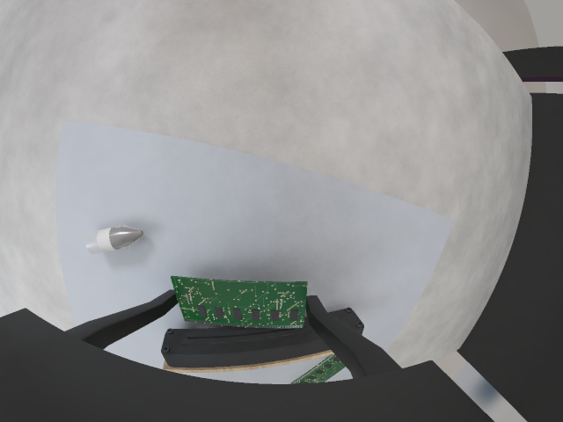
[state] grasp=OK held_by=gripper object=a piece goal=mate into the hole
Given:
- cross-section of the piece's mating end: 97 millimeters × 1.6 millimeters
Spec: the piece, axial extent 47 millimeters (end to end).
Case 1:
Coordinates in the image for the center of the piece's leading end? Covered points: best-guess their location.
(241, 326)
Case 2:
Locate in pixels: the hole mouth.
(246, 334)
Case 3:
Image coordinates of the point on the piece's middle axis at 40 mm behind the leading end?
(235, 288)
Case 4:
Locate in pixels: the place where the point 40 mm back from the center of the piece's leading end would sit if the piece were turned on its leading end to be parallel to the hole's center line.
(236, 286)
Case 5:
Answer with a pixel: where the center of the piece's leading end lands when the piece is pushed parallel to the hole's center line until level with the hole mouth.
(242, 333)
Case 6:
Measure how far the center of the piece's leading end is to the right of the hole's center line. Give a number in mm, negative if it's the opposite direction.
-3
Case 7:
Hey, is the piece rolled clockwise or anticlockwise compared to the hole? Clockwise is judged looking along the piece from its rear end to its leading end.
Clockwise
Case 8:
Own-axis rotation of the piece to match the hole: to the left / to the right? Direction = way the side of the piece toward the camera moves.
Right
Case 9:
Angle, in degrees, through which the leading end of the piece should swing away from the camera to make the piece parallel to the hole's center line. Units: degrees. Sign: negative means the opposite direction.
-3
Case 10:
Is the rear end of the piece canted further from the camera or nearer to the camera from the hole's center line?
Nearer
